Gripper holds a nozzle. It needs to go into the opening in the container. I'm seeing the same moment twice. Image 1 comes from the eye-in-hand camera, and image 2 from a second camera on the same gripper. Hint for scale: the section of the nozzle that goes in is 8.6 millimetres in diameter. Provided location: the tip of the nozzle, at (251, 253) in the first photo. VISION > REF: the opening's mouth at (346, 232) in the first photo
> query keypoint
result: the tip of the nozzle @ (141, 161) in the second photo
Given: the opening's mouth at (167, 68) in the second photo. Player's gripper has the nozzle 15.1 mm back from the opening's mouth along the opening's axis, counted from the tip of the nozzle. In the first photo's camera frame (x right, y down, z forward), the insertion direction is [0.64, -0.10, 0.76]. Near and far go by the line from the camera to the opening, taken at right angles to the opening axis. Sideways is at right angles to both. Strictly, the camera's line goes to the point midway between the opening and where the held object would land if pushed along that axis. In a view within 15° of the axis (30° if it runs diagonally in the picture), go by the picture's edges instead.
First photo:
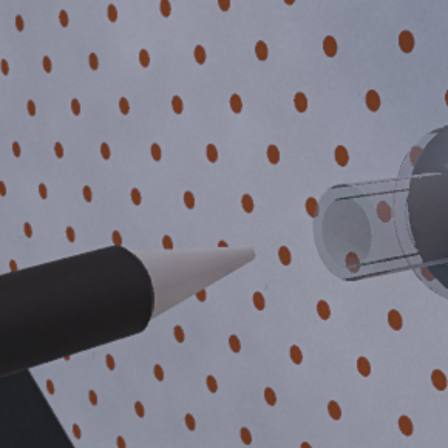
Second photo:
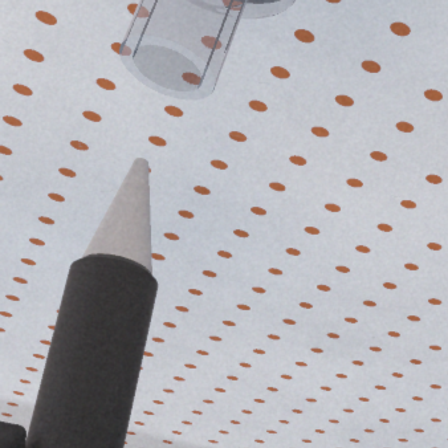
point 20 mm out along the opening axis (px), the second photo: (120, 187)

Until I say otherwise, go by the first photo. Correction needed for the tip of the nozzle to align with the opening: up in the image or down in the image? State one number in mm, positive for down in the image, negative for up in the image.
-0.6
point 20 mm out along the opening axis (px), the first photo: (223, 252)
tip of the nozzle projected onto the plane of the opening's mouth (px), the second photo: (176, 73)
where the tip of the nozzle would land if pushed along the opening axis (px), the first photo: (341, 238)

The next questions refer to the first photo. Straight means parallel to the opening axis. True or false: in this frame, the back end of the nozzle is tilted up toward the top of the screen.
False

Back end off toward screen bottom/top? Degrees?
Toward screen bottom, 6°
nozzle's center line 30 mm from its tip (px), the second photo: (94, 365)

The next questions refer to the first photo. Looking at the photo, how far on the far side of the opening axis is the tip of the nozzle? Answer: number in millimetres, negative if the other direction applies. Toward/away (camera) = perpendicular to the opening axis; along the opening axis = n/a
+1.0

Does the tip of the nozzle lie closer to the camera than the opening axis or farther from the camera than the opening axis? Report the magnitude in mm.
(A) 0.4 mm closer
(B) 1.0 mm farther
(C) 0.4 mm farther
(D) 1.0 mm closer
B

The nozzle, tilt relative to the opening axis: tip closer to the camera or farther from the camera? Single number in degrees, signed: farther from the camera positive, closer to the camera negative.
-4

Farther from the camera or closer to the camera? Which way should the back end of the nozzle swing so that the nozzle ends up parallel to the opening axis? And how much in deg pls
closer, 4°

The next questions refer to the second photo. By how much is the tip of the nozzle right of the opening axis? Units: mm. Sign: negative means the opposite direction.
+1.2

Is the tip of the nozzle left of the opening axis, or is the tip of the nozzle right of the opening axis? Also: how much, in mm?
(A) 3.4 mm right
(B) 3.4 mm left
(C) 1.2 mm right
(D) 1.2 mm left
C
